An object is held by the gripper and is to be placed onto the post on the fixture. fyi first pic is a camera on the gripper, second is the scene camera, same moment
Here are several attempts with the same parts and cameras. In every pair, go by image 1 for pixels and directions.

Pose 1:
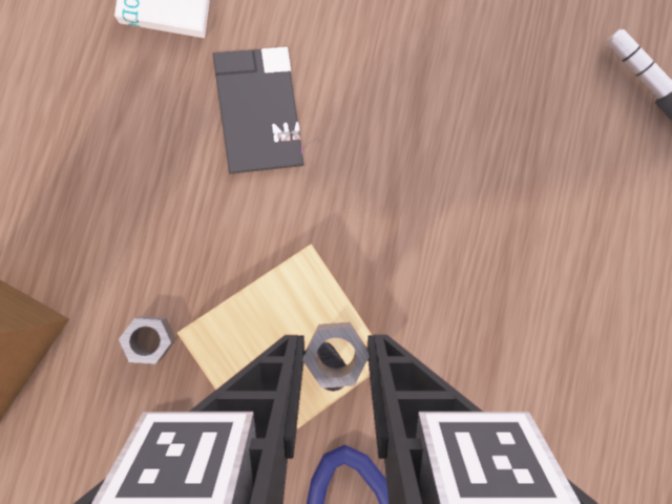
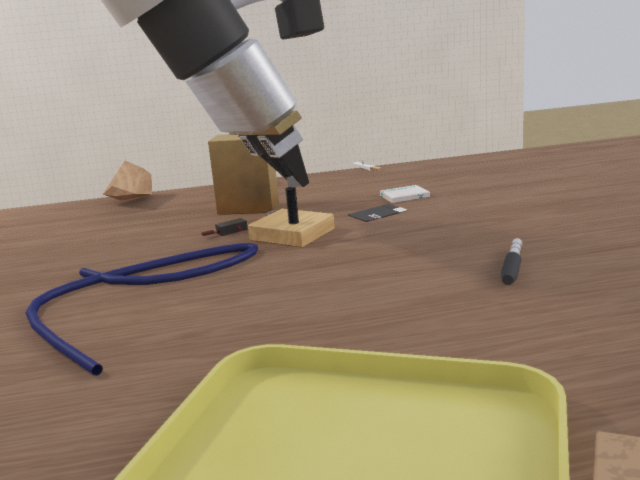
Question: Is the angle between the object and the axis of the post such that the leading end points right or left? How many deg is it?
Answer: 8° right
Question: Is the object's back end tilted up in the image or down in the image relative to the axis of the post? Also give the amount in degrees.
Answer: 4° down
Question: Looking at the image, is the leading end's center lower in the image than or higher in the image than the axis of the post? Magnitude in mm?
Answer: 6.1 mm higher

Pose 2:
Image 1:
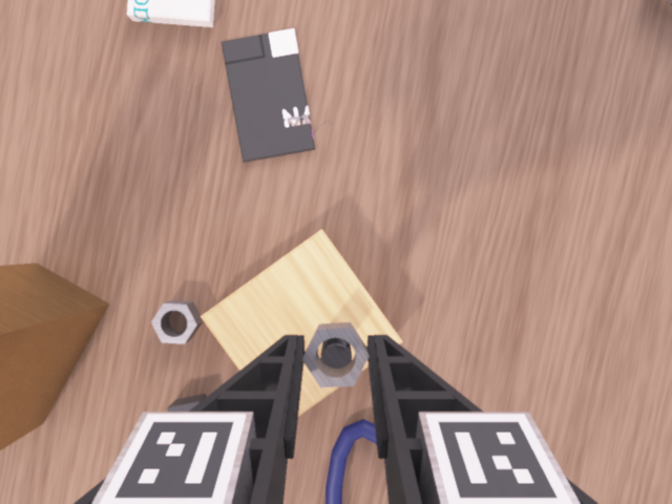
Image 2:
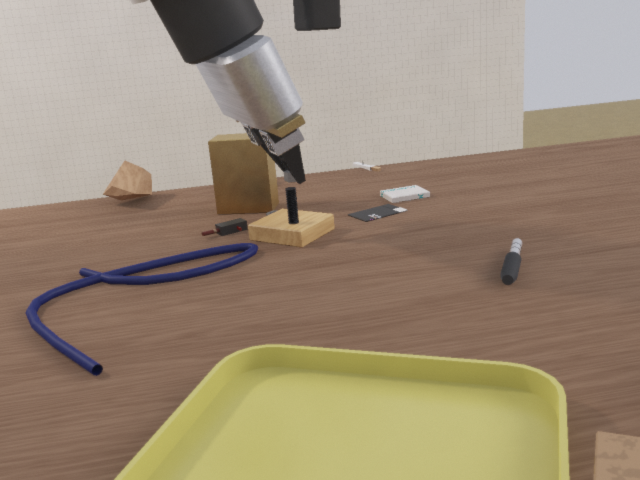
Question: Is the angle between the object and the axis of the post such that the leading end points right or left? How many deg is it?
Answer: 2° right
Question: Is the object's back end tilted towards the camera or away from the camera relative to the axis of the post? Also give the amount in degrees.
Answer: 1° towards
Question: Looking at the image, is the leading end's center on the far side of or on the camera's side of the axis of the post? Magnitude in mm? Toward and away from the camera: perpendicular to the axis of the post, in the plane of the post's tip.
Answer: 3.7 mm to the camera's side

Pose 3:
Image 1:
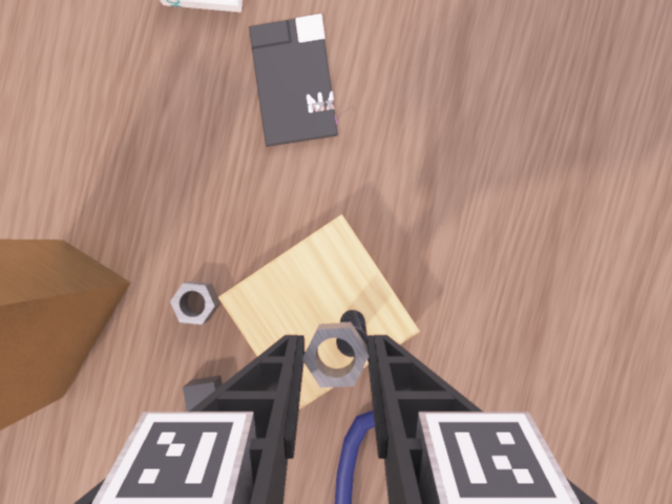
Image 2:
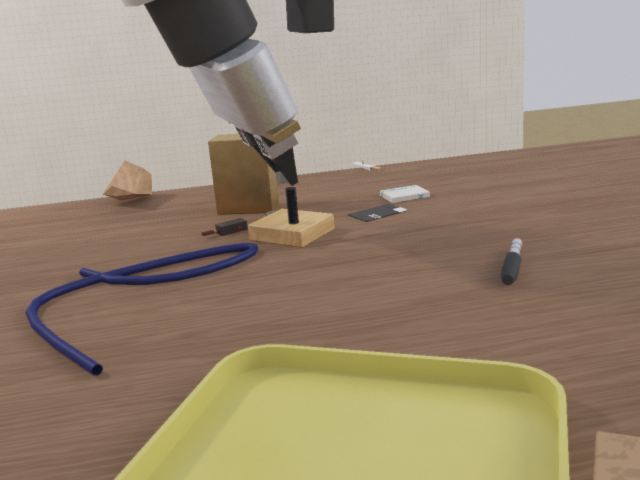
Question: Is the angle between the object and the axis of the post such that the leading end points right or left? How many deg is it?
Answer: 0°
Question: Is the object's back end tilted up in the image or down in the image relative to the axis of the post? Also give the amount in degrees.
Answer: 0°
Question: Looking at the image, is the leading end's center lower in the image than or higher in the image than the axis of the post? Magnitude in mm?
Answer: 0.9 mm lower

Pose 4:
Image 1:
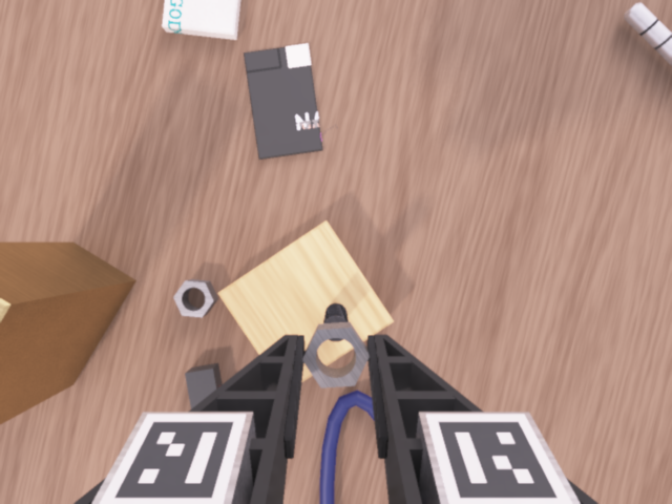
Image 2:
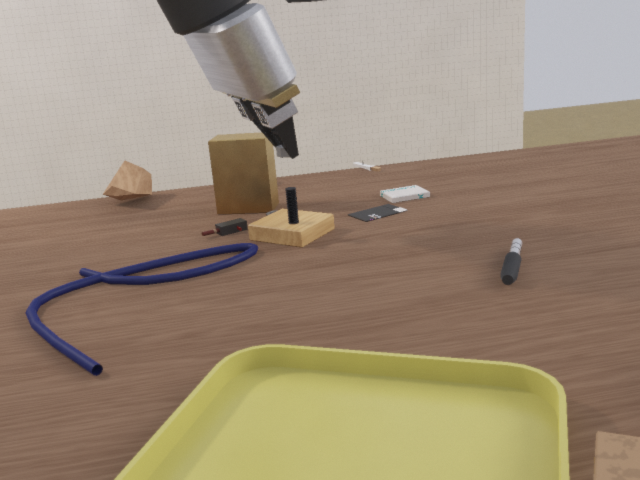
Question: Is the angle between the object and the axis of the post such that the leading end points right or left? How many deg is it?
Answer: 0°
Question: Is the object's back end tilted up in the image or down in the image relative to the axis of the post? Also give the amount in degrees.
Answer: 0°
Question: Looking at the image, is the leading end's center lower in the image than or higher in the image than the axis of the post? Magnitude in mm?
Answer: 0.0 mm

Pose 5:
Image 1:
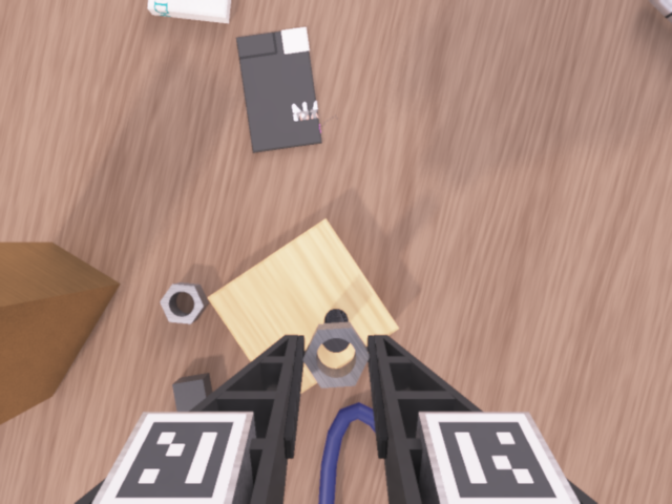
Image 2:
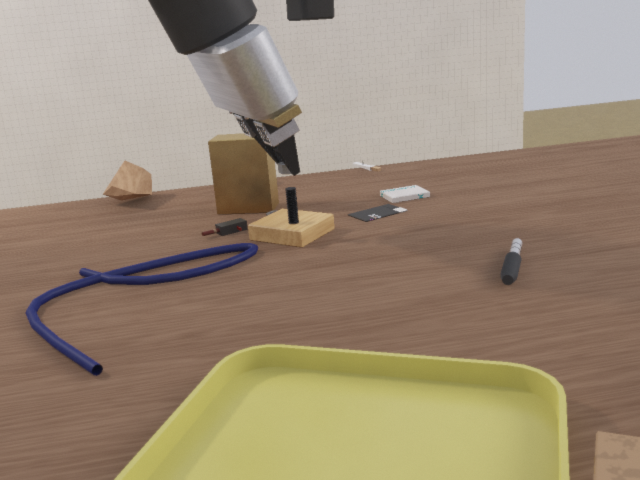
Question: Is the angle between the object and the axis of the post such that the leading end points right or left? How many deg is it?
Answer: 0°
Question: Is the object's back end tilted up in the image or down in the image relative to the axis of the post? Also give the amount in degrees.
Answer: 0°
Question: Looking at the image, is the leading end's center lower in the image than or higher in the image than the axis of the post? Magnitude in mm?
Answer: 0.0 mm
